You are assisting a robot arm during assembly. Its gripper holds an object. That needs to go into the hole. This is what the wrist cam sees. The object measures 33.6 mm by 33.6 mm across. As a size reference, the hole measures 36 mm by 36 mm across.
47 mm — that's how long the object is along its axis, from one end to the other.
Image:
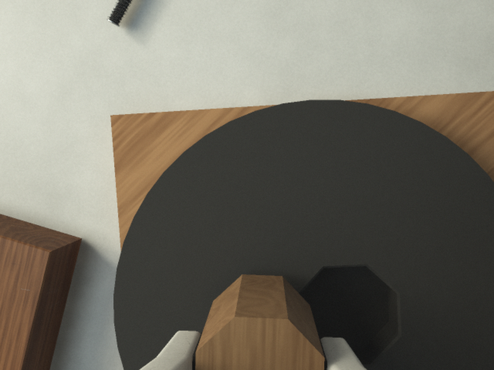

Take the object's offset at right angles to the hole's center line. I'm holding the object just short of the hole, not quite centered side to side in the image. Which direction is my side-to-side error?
Leftward.

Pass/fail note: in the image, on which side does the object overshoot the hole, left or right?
Left

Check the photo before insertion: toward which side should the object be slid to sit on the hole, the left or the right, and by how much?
The right, 30 mm
